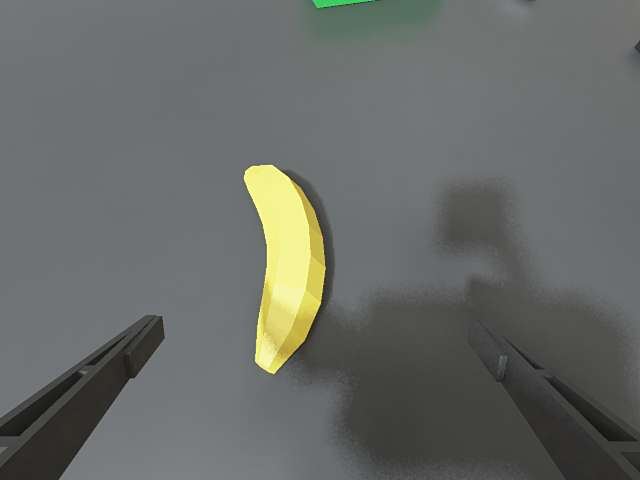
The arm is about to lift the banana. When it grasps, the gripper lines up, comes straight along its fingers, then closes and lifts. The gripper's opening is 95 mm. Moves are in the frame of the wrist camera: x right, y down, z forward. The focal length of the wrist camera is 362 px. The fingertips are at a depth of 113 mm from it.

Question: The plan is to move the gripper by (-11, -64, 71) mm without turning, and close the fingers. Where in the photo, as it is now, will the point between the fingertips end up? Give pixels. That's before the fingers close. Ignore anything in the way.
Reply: (296, 167)

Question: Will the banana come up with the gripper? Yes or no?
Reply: No
